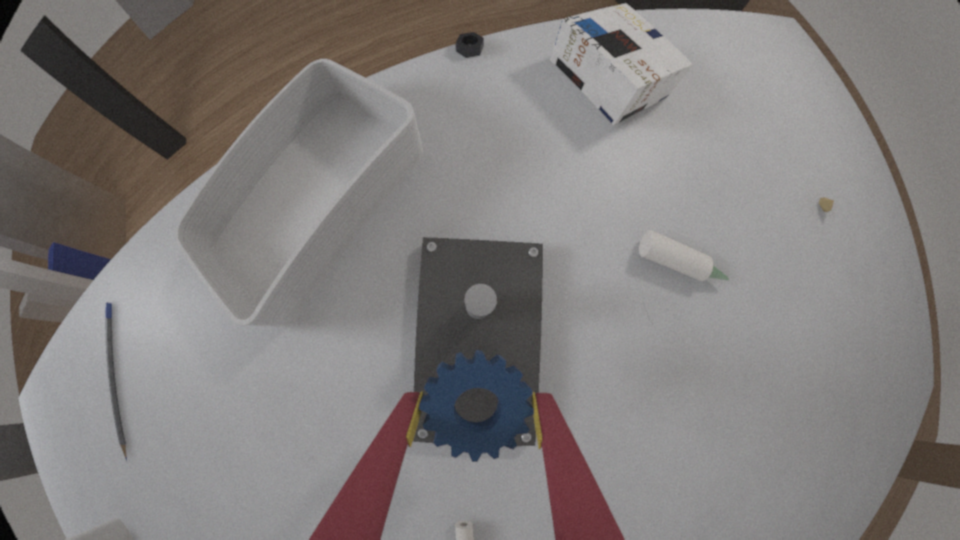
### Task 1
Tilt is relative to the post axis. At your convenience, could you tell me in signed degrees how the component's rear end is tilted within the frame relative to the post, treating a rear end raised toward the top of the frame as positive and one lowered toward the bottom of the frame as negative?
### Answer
-3°
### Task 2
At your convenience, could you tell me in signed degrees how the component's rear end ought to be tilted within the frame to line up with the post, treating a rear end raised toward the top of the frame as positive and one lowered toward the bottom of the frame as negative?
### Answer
+3°
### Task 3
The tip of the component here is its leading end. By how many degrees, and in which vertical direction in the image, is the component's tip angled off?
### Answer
3° up
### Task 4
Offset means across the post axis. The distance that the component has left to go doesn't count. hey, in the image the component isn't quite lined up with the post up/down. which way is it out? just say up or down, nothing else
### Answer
down
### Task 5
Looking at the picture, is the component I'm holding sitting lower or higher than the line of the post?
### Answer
lower
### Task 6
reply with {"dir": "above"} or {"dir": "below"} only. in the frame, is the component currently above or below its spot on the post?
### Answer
{"dir": "below"}
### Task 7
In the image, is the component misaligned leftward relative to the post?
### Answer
Yes
